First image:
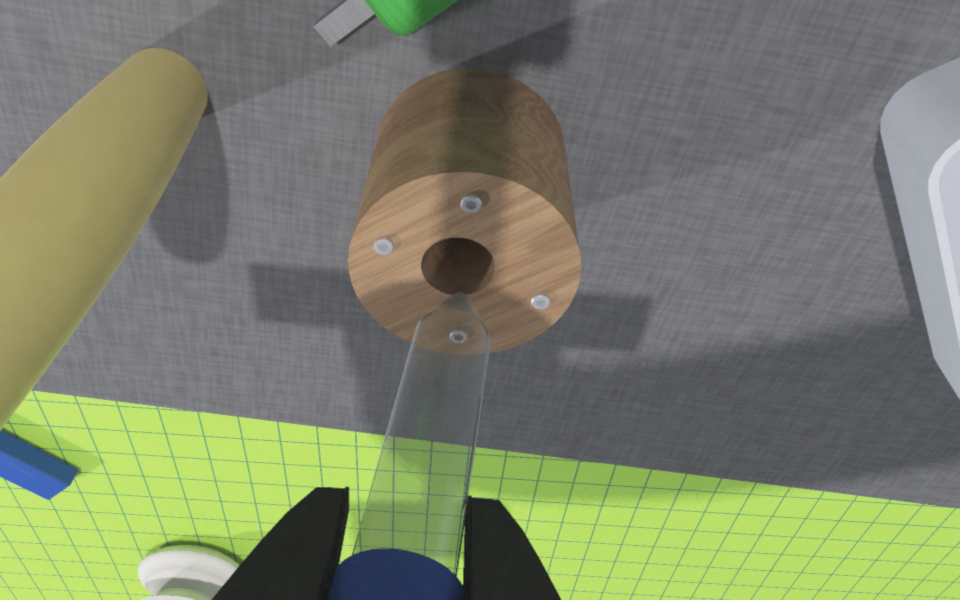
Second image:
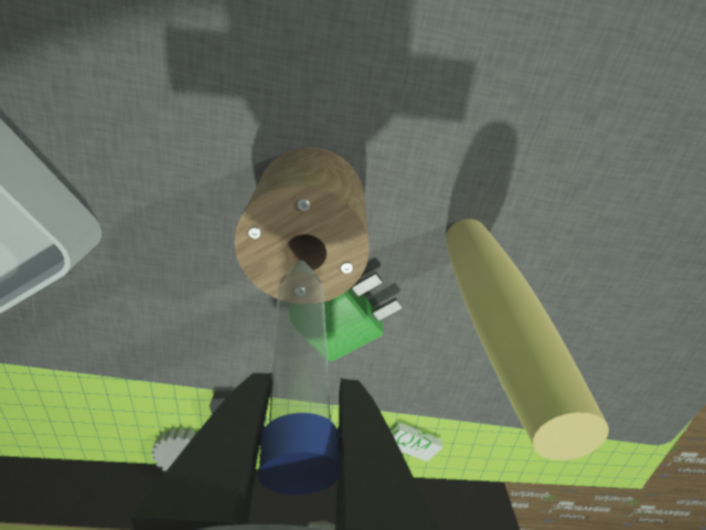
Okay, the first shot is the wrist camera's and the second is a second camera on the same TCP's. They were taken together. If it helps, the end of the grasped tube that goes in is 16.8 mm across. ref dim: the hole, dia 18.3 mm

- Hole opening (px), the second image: [305, 253]
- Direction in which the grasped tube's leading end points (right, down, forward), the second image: [-0.08, -0.59, 0.80]

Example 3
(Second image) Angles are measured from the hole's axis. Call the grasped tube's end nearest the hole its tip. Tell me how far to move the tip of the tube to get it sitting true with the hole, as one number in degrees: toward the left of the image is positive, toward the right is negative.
-5.9°
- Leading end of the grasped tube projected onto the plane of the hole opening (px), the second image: [303, 251]
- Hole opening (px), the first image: [458, 267]
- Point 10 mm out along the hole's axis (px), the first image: [456, 293]
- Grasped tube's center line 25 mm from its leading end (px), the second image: [300, 305]
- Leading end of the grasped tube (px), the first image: [460, 299]
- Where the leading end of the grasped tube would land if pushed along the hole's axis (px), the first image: [462, 270]

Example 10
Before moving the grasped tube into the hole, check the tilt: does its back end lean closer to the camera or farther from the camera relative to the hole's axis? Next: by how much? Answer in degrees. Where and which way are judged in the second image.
4.5° farther

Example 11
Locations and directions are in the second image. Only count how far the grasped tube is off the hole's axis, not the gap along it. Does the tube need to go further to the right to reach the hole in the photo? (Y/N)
Y

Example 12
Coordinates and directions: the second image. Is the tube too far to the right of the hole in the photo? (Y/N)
N
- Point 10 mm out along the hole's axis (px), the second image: [303, 265]
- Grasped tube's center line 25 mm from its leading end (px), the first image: [446, 368]
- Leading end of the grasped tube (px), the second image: [300, 264]
